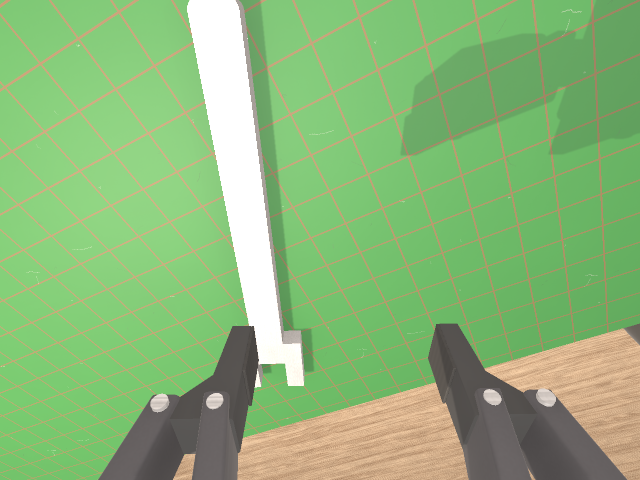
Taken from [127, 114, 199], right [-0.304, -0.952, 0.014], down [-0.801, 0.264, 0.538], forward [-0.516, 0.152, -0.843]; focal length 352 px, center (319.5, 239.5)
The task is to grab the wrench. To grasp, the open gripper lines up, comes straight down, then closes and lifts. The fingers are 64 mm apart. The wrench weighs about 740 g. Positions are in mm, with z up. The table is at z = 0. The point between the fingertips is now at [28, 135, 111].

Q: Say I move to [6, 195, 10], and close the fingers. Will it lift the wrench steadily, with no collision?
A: Yes

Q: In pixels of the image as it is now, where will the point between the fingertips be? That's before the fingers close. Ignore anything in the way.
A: [256, 264]
